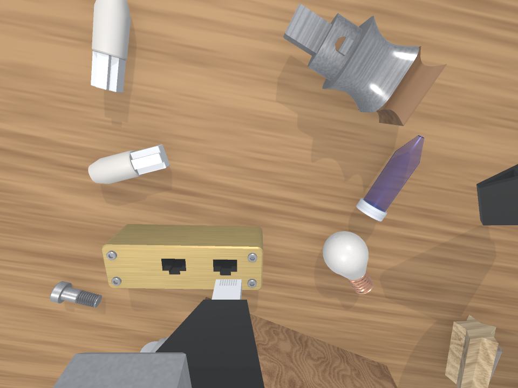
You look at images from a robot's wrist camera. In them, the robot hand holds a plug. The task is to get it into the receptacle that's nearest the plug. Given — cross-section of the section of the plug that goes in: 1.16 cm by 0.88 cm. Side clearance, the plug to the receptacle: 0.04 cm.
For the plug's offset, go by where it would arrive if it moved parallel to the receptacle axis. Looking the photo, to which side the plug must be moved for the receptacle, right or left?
Left
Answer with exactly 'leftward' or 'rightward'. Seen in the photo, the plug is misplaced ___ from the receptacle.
rightward
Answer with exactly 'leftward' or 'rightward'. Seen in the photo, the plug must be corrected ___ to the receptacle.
leftward
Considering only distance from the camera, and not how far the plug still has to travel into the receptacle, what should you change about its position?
Move it farther from the camera
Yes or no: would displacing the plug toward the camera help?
No
